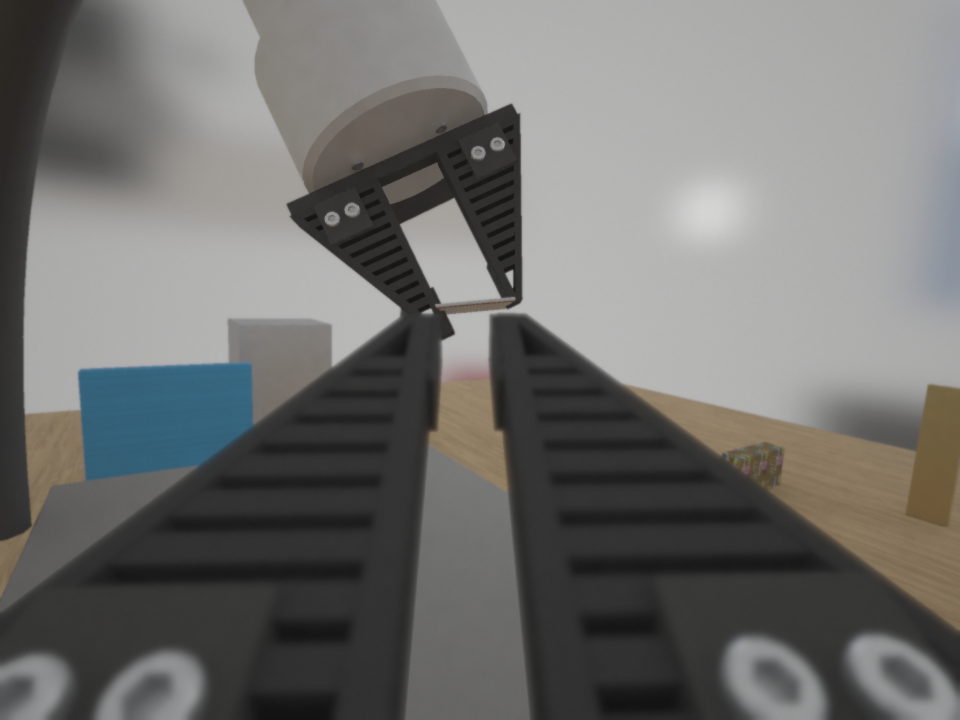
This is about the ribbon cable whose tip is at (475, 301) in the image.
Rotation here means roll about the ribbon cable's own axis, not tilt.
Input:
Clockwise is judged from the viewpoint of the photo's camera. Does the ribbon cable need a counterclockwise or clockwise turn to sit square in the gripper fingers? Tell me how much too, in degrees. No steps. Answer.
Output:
20 degrees counterclockwise
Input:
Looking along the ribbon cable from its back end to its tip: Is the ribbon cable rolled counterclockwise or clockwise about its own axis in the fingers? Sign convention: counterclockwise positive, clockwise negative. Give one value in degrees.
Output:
20
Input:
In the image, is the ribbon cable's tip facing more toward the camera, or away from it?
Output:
toward
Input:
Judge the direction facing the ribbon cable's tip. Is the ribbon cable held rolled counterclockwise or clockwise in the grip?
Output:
clockwise
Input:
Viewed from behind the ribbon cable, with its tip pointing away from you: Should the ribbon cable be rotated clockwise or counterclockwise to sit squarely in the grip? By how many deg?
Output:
20 degrees clockwise
